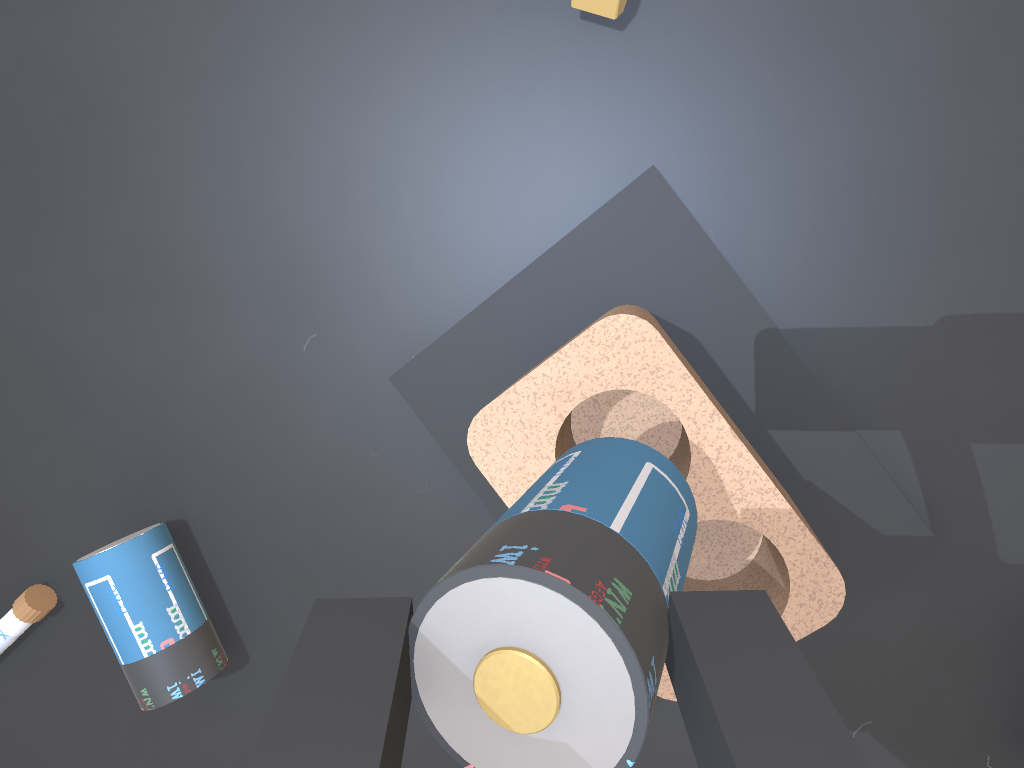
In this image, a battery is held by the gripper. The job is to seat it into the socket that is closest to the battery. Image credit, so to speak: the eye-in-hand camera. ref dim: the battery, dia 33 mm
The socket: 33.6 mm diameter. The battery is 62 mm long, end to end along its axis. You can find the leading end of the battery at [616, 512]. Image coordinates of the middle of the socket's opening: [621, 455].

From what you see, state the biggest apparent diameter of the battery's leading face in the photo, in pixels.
162

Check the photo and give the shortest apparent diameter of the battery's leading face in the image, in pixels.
143

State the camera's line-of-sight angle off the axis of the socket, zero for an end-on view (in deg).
15

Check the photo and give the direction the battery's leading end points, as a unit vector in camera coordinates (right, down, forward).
[0.34, -0.19, 0.92]

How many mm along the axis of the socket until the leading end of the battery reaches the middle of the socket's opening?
Unclear when looking along the axis: probably 24 to 42 mm. A side view would settle it.

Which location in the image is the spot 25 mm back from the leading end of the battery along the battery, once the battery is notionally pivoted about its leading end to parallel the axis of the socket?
[610, 561]

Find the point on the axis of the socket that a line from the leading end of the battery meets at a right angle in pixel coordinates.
[617, 491]

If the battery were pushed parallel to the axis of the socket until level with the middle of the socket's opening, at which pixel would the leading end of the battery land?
[621, 473]

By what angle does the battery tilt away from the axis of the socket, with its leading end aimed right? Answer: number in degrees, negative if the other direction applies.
9

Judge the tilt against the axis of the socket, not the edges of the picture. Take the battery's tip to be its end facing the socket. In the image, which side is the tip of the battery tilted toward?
Right

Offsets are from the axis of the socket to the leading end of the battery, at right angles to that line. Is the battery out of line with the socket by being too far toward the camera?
No

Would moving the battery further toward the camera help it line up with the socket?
Yes

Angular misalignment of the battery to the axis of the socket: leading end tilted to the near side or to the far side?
near side

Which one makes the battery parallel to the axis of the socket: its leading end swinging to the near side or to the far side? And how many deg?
3° to the far side
